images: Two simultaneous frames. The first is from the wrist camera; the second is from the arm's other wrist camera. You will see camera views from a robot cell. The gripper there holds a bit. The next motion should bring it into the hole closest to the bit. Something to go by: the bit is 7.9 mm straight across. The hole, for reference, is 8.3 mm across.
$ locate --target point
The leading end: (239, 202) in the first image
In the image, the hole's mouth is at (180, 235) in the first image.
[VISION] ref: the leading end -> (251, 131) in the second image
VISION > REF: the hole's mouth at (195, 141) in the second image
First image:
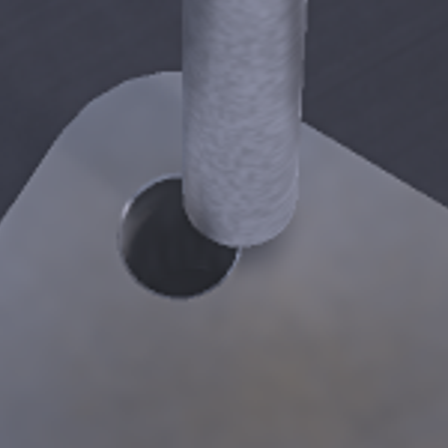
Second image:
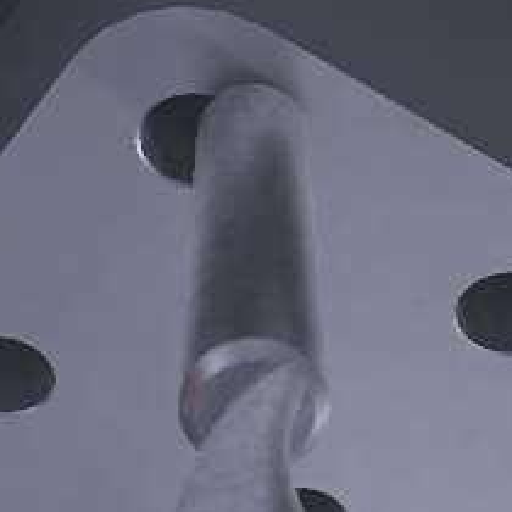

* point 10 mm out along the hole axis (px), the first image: (173, 187)
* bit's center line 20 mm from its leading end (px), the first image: (243, 22)
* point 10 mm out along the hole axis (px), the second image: (185, 229)
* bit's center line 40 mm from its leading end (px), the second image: (254, 422)
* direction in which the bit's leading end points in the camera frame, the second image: [-0.01, -0.29, 0.96]
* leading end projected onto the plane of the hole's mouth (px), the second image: (252, 123)
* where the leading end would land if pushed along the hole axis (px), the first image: (239, 206)
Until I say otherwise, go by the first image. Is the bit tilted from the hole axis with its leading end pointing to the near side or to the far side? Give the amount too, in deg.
near side, 14.8 deg
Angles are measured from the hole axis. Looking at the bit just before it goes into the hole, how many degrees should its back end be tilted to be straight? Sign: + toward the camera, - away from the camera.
+14.8°
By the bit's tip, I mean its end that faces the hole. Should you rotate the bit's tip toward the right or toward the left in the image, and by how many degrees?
Toward the right, 3.8°
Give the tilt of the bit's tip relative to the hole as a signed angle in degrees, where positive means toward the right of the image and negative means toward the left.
-3.8°
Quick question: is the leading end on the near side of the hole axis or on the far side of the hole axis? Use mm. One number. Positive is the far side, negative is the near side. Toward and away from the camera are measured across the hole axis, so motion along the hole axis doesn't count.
1.5
